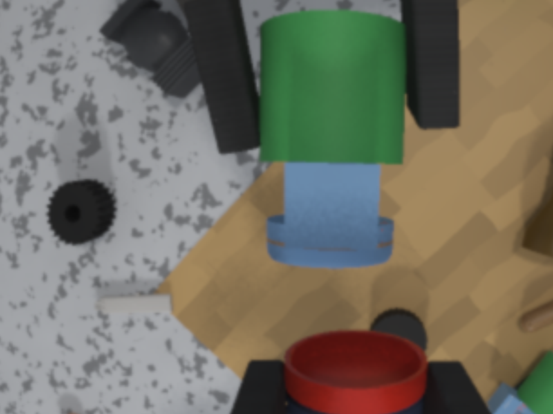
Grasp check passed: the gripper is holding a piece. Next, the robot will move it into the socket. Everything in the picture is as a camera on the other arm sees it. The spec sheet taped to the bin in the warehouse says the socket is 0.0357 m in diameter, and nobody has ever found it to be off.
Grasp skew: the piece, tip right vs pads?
No
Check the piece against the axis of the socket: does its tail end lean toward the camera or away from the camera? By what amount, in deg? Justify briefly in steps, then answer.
If it were straight, the piece would be seen about 77° from end-on
It's seen about 79° from end-on
Its tail end leans 79 - 77 = 2° away from the camera, so its tip points toward the camera
Answer: Away, 2 degrees
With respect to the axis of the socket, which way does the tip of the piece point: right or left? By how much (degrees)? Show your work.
Tip at (329, 255)
50 mm back along its center line: (333, 59)
If it were straight, that would be at (329, 58)
The difference has a component of 3.1 px right
At about 4.22 px/mm, that's 3.1 / 4.22 = 0.7 mm
Its tail end leans asin(0.7 / 50) = 1° that way, so its tip points left
Answer: Left, 1 degree
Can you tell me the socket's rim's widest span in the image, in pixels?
130 px
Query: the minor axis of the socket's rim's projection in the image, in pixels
54 px
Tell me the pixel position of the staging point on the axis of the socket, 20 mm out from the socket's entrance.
(357, 285)
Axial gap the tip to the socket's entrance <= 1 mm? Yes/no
No
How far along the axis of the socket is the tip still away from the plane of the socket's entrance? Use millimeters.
27.9 mm
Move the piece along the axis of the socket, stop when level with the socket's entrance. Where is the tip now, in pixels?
(329, 355)
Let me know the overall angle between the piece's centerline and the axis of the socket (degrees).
3 degrees
